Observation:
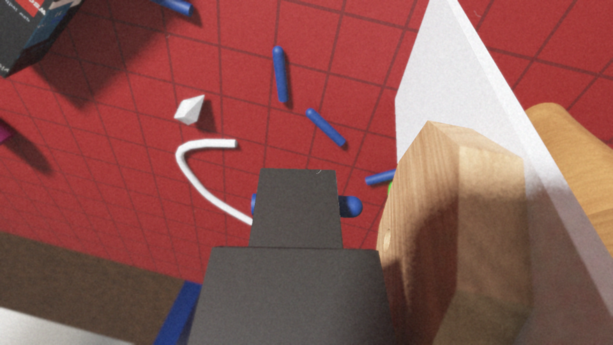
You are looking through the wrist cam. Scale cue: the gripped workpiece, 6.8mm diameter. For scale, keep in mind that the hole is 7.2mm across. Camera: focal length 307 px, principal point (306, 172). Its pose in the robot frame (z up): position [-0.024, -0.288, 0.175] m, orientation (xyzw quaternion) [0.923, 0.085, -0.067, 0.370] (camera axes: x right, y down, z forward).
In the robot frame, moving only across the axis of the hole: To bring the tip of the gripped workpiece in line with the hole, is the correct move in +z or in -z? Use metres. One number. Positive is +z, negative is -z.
0.0093
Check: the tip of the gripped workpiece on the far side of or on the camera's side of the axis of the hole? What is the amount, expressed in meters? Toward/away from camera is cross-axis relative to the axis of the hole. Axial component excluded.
far side, 0.0046 m
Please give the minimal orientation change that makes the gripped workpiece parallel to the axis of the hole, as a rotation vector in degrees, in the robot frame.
[0, -11, -4]
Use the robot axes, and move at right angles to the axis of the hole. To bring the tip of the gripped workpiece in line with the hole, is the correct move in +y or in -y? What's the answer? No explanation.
-y
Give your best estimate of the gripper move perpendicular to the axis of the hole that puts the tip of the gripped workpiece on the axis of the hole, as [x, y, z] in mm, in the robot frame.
[0.0, -1.7, 9.3]
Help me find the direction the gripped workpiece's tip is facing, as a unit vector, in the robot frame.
[0.98, 0.07, -0.19]
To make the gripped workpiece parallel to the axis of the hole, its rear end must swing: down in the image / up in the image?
up
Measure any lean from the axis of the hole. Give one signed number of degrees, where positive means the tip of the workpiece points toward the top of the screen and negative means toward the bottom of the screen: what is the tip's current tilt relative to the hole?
10.9
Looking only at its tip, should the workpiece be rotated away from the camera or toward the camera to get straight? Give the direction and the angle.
Toward the camera, 3.9°
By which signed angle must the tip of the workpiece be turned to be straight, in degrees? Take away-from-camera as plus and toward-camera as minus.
-3.9°
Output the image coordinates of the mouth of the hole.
(386, 240)
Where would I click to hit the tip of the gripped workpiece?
(362, 207)
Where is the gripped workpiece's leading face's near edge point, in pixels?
(363, 207)
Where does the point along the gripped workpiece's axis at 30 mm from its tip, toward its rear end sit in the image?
(265, 204)
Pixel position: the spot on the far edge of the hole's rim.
(384, 239)
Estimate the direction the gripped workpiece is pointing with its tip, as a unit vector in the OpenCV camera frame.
[1.00, 0.03, 0.03]
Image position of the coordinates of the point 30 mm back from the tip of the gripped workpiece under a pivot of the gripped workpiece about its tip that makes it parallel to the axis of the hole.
(269, 186)
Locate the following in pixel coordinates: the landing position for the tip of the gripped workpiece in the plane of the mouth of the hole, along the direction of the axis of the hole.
(388, 212)
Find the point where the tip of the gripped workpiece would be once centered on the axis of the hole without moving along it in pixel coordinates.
(359, 234)
